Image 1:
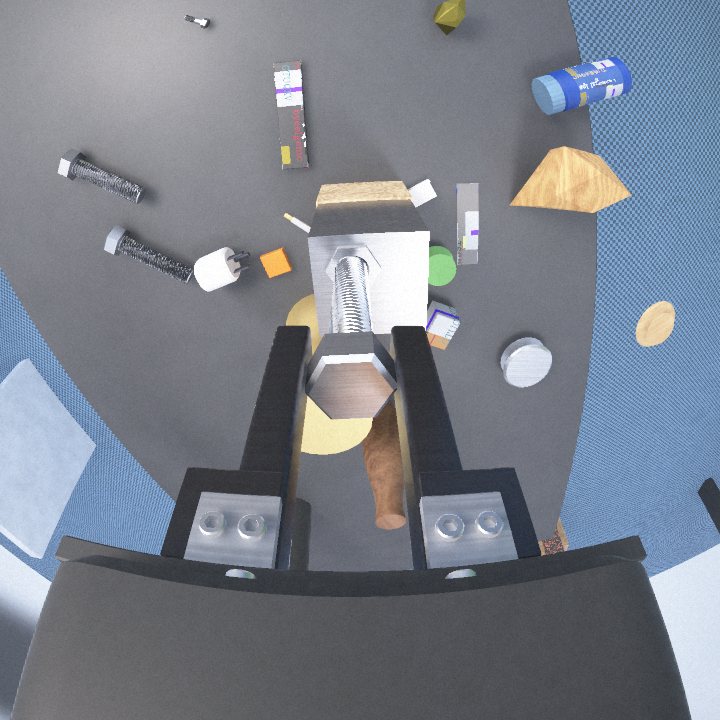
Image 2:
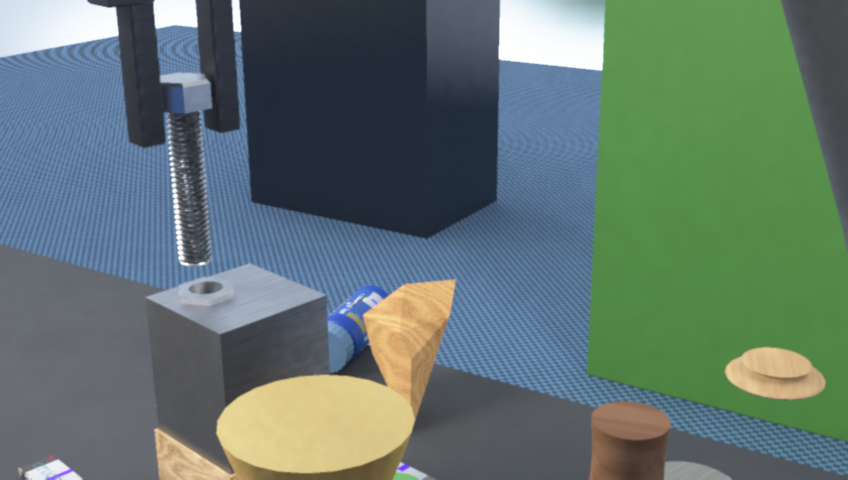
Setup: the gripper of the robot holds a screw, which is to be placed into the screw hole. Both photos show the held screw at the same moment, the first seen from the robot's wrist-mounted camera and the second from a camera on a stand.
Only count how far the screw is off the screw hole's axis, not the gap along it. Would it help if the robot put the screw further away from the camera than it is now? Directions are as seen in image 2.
No
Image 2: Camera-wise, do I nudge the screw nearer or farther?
nearer
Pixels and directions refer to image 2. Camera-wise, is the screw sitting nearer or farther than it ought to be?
farther
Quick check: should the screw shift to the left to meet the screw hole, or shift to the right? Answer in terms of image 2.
It should shift to the right.
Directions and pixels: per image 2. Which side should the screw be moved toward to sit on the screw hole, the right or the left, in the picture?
right
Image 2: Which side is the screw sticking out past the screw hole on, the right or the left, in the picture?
left
